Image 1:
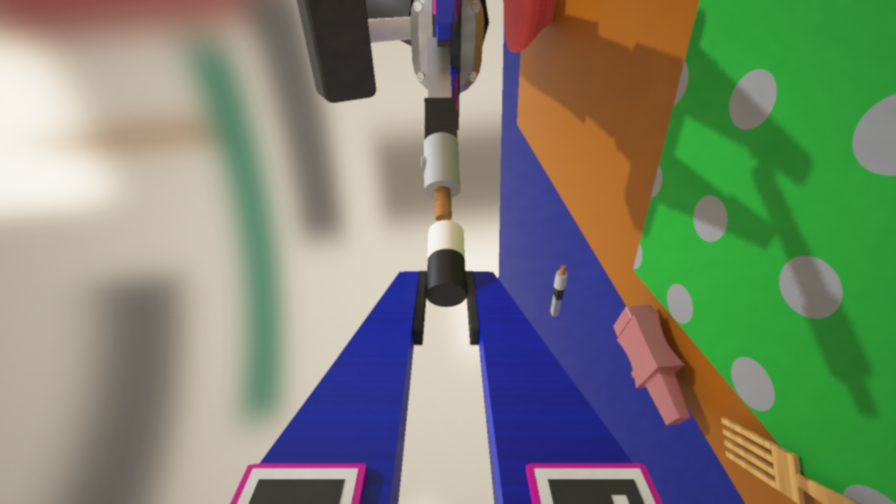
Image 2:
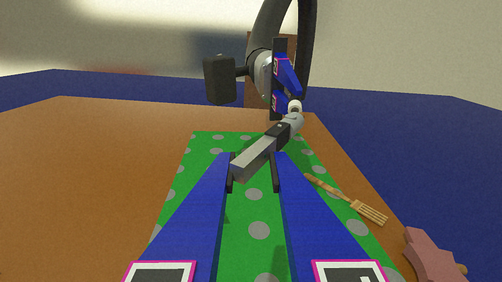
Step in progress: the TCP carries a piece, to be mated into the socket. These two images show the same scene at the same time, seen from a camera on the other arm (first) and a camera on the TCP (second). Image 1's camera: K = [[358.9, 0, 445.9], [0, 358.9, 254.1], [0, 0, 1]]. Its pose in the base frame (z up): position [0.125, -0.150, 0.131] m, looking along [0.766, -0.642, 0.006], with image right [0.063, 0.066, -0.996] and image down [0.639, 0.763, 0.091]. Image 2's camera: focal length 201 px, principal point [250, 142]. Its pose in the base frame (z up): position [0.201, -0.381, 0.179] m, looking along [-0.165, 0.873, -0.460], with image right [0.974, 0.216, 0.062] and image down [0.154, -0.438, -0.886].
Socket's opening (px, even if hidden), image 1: [446, 232]
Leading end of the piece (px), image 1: [443, 218]
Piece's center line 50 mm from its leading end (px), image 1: [439, 102]
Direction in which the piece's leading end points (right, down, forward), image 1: [0.03, 0.94, -0.35]
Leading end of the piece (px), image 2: [300, 115]
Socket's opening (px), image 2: [294, 111]
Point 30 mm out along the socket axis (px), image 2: [295, 128]
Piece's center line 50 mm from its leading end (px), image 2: [269, 144]
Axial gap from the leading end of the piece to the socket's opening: 11 mm
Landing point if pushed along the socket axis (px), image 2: [300, 110]
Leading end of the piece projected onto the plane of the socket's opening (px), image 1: [443, 241]
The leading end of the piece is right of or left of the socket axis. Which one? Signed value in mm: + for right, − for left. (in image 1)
-1
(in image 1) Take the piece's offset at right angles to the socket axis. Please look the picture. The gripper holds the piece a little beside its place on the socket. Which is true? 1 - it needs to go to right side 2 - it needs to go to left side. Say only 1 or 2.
1
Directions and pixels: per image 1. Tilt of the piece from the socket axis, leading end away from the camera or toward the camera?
Away
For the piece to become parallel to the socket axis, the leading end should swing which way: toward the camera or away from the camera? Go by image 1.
Toward
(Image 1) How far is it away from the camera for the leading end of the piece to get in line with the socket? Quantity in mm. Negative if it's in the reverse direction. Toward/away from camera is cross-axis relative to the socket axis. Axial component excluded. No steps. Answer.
-4
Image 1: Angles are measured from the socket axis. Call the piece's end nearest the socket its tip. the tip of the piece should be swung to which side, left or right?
left
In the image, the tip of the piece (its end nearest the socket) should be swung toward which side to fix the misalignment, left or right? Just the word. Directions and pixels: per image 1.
left
